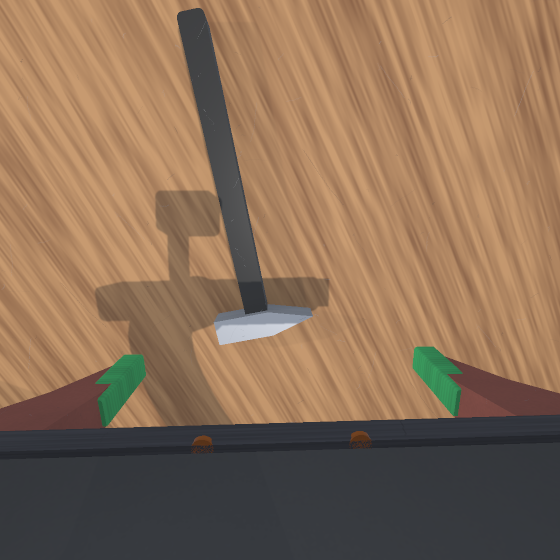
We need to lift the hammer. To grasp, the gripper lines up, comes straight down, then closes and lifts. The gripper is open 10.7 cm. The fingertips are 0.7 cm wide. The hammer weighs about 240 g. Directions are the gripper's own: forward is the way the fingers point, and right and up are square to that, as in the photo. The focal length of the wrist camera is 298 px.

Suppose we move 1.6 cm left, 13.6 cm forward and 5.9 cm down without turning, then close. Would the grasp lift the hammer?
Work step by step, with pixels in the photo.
Open fingertips: (200, 345) and (320, 342)
Their height above the table: 0.3 cm
Way in: clear.
Between the pads: nothing. They close 0.5 cm to the side of it.
Answer: No.

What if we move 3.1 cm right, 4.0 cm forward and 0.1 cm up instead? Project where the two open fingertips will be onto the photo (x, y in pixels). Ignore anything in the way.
(236, 322) and (438, 317)

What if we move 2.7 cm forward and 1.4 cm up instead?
(165, 309) and (389, 303)

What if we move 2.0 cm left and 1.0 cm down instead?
(98, 388) and (361, 381)

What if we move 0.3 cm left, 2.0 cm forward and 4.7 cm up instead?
(144, 240) and (394, 234)
